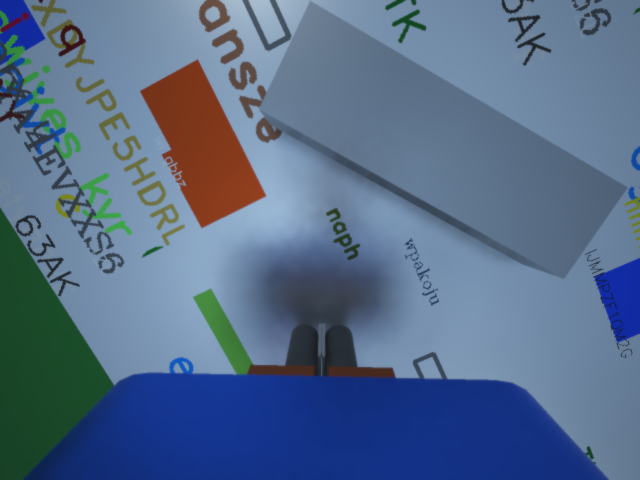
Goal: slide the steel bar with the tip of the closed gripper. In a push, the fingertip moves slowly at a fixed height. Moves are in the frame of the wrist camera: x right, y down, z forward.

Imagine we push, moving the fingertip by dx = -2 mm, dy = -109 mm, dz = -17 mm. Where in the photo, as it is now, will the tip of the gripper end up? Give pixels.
[317, 81]

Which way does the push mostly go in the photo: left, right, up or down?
up

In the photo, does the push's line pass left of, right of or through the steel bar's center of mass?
Left of it

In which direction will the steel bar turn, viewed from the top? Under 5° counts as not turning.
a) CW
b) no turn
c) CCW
a
